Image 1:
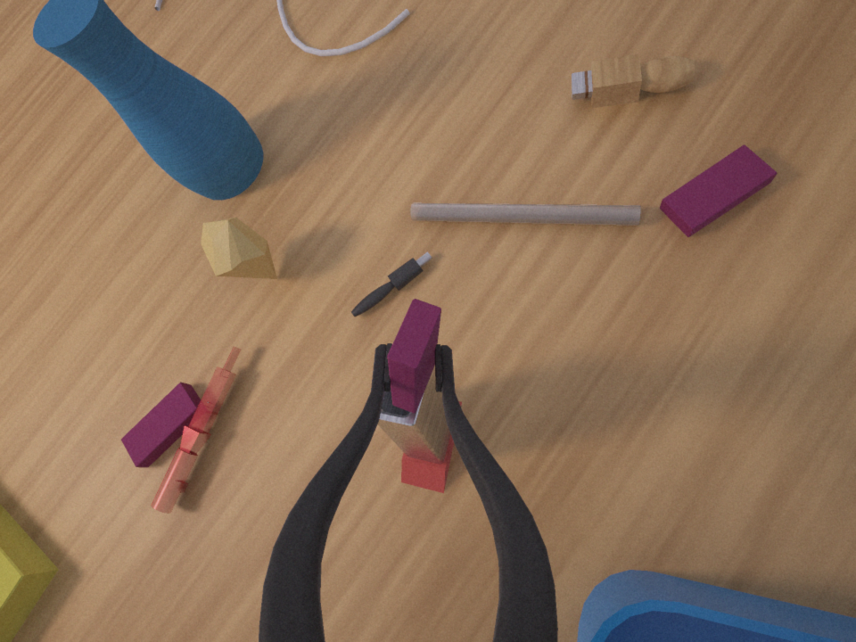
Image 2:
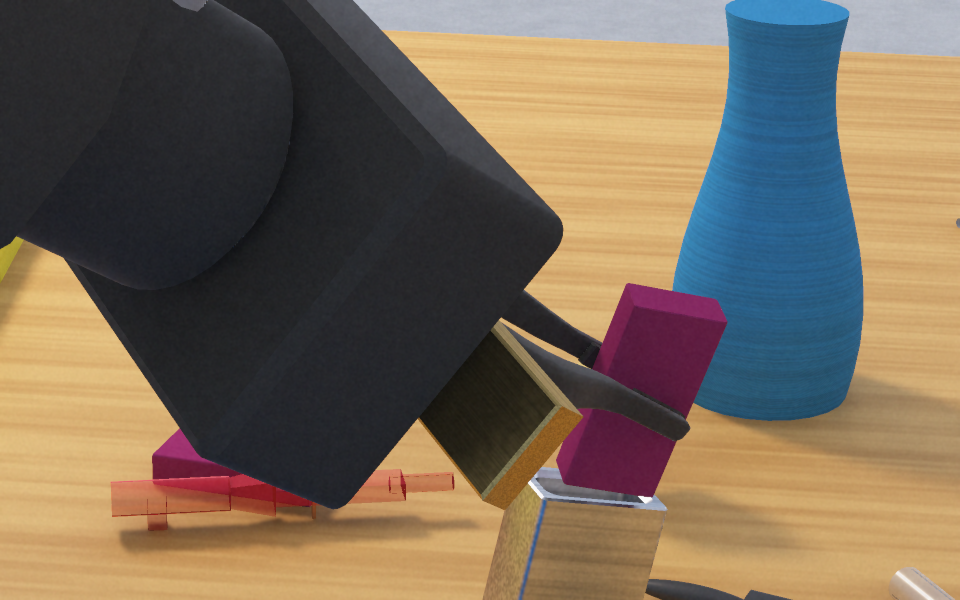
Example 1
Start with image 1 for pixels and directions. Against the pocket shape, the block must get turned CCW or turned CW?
CCW
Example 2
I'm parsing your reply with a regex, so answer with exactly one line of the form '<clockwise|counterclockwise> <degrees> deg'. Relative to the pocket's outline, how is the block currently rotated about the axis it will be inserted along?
clockwise 5.5 deg
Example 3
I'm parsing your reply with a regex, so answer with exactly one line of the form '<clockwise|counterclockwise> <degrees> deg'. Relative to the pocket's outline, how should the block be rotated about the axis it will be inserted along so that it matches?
counterclockwise 5.5 deg
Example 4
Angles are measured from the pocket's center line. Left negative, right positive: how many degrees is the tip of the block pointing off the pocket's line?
-13.5°
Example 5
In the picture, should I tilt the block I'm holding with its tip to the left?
No
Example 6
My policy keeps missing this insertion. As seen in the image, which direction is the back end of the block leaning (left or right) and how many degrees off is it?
Right, 13.5 degrees
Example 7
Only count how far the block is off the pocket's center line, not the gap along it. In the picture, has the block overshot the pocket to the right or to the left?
It has overshot to the right.
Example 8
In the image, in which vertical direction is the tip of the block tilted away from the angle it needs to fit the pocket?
Up
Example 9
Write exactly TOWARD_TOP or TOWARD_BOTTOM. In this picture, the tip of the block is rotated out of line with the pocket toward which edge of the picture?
TOWARD_TOP
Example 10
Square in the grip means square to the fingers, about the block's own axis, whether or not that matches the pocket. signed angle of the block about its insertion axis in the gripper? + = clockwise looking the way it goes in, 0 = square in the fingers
+20.7°
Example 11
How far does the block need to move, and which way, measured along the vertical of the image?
1.9 mm toward the top
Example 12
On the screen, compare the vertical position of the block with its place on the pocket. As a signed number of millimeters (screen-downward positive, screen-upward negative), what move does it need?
-1.9 mm
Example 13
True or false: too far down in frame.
True
